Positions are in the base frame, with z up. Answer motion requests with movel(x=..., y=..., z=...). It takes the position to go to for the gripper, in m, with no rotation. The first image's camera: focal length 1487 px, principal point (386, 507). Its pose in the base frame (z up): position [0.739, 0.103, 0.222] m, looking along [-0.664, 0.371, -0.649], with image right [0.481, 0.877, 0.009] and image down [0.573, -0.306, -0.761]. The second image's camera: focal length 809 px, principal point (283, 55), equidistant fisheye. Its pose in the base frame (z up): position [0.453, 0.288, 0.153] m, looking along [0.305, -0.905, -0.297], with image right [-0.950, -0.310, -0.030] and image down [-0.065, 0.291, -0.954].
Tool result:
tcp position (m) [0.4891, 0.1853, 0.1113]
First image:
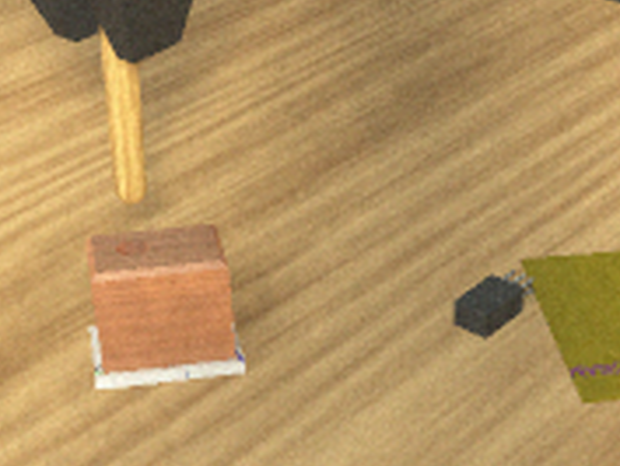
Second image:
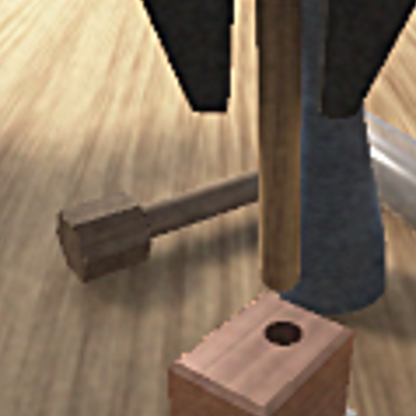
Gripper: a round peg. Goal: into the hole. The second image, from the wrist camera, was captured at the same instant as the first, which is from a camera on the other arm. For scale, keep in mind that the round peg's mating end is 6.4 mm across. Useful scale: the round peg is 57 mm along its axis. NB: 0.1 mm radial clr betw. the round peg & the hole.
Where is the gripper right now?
[0.4891, 0.1853, 0.1113]
